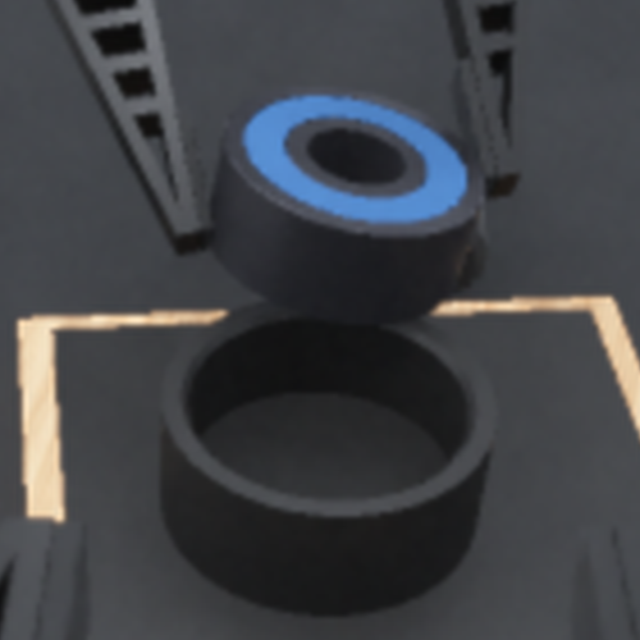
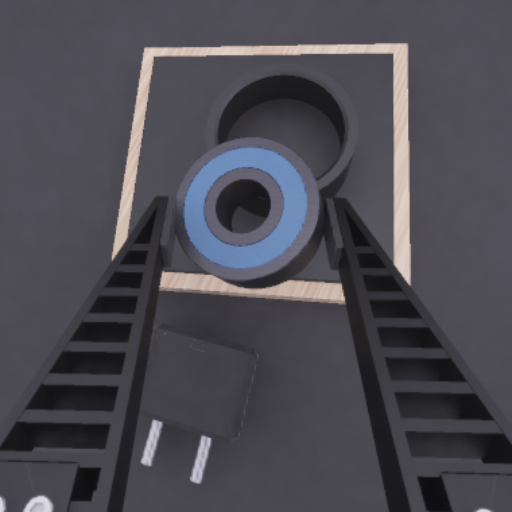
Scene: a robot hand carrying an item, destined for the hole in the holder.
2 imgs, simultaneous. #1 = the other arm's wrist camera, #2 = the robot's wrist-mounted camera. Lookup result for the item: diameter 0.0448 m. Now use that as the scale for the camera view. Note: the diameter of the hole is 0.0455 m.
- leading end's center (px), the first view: [332, 246]
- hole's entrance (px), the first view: [329, 398]
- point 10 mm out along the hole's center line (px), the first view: [334, 350]
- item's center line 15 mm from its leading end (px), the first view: [352, 171]
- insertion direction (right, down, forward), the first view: [-0.03, 0.67, 0.74]
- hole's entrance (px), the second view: [279, 128]
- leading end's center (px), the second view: [256, 221]
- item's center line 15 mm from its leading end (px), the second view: [245, 208]
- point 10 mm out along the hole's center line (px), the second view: [279, 114]
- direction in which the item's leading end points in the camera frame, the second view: [0.30, 0.25, 0.92]
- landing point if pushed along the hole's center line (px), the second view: [257, 224]
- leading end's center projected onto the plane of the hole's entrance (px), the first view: [331, 263]
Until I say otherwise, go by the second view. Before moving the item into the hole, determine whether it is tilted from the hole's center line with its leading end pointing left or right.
right
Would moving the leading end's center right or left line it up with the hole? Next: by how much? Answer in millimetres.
right, 12.3 mm
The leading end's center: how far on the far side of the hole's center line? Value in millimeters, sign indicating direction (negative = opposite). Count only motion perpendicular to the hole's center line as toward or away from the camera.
-34.3
